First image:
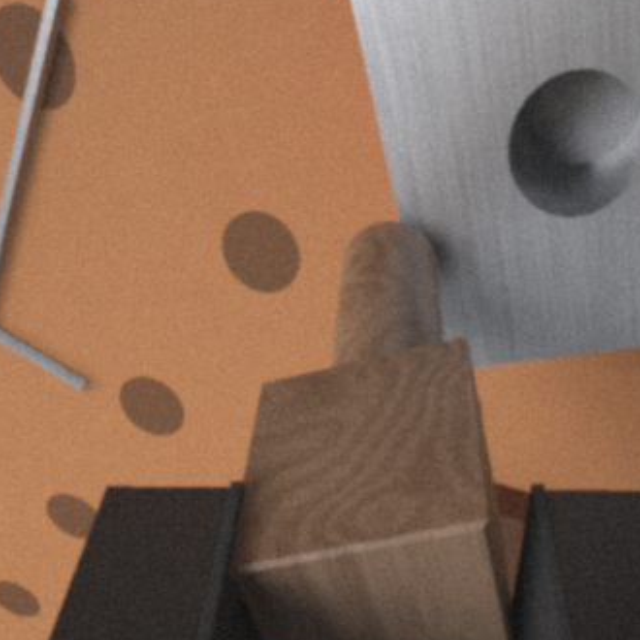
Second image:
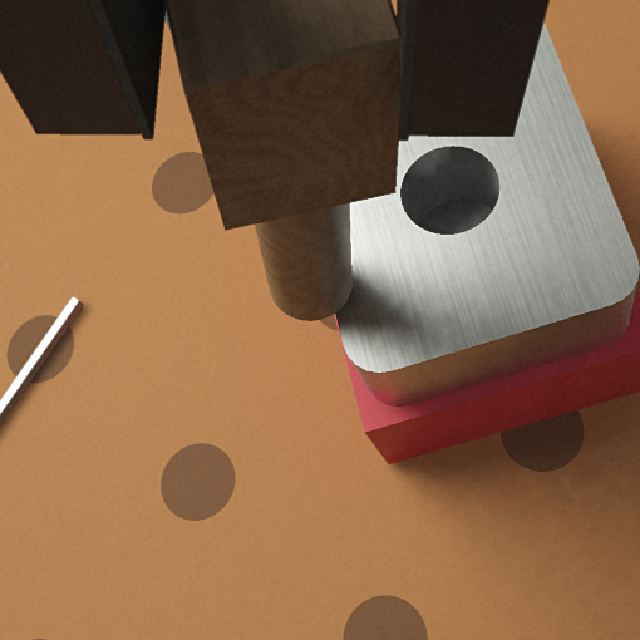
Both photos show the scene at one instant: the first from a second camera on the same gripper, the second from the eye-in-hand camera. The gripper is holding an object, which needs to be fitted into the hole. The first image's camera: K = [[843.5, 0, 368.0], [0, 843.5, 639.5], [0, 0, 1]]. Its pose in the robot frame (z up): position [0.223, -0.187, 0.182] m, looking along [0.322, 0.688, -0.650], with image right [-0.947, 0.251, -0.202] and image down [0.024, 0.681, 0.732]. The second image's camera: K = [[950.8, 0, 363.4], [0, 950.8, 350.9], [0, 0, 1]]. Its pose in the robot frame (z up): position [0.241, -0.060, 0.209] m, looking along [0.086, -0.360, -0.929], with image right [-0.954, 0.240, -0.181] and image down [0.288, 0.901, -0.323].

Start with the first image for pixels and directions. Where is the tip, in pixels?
(389, 271)
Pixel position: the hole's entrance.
(575, 147)
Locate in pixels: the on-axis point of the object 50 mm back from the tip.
(386, 462)
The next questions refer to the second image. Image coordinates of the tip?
(310, 282)
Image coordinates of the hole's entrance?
(449, 189)
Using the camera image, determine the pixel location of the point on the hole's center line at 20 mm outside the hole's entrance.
(437, 131)
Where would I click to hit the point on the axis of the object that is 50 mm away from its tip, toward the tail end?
(290, 125)
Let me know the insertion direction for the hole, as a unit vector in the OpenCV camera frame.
[0.18, 0.32, 0.93]
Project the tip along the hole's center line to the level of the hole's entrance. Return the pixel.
(314, 288)
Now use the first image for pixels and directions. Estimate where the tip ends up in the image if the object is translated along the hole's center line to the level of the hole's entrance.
(392, 263)
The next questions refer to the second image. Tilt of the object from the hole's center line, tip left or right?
Left
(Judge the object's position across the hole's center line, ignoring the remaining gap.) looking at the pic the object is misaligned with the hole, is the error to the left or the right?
to the left
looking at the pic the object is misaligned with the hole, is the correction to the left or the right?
to the right
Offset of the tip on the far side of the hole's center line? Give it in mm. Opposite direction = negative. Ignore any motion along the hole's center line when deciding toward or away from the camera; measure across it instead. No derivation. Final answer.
-9.0
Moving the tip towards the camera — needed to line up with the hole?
No
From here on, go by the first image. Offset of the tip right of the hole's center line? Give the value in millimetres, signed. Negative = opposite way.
-20.9
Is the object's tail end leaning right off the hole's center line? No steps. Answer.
Yes
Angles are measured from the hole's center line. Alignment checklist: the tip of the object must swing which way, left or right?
right
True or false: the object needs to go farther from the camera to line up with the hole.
False
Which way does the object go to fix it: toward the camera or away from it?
Toward the camera, 22.9 mm.
